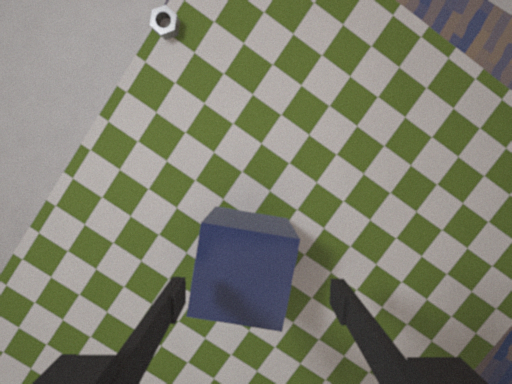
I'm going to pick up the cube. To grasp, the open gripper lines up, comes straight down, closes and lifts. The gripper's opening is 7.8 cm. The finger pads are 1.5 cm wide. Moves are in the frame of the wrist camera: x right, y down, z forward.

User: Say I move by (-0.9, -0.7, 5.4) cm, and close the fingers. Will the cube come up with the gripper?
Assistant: Yes.

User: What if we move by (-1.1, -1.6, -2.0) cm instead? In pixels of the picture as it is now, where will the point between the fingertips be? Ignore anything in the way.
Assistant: (234, 271)

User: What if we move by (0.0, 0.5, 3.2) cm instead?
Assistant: (257, 280)
